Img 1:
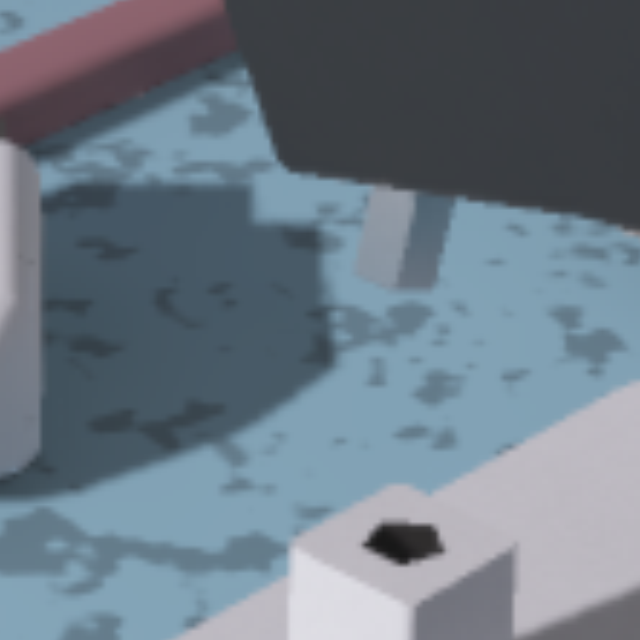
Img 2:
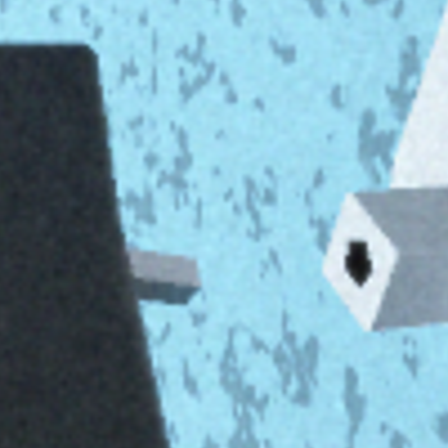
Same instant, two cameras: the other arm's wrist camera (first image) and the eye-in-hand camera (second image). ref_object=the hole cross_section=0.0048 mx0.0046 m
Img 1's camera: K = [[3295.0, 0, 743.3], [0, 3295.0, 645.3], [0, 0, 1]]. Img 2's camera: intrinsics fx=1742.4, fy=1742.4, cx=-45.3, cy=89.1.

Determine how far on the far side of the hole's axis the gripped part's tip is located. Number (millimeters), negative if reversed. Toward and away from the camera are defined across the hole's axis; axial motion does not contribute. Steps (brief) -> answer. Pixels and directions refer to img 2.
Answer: Img 2: tip at (187, 280), hole at (358, 261)
Img 1: tip at (392, 279), hole at (404, 542)
Let g be the gap along the axis, d the offset away from img 2's camera, and s the offset downward in img 2
s ≈ 0.3 mm
In img 2 it looks 14.8 mm out along the axis: 0.85 g + 0.52 d = 14.8
In img 1 it looks -1.1 mm across the axis (right is positive): -1.0 d + 0.02 s = -1.1
Solving: g = 16.7 mm, d = 1.1 mm
So: 1.1
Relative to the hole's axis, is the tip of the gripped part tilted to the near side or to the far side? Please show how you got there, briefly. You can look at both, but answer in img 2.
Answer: If it were straight, the gripped part would be seen about 64° from end-on
It's seen about 53° from end-on
Its tail end leans 64 - 53 = 11° to the near side, so its tip points to the far side
So: Far side
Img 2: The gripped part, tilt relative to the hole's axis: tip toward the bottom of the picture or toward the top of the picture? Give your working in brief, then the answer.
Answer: Tip at (187, 280)
10 mm back along its center line: (93, 266)
If it were straight, that would be at (82, 289)
The difference has a component of 21.7 px toward the top of the picture
At about 11.76 px/mm, that's 21.7 / 11.76 = 1.8 mm
Its tail end leans asin(1.8 / 10) = 10° that way, so its tip points toward the bottom of the picture
So: Down
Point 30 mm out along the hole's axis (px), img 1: (422, 45)
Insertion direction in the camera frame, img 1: [-0.09, 0.83, 0.56]
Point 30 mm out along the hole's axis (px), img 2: (51, 289)
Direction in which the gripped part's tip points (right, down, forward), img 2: [0.87, 0.17, 0.47]
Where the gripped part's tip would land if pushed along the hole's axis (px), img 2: (351, 265)
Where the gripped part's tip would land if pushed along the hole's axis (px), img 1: (383, 544)
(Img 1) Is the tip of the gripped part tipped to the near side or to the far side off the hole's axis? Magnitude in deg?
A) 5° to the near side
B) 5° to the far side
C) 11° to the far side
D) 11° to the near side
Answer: D
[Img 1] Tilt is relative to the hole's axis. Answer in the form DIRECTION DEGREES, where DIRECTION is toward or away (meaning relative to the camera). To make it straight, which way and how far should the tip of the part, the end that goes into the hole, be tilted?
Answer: away 11
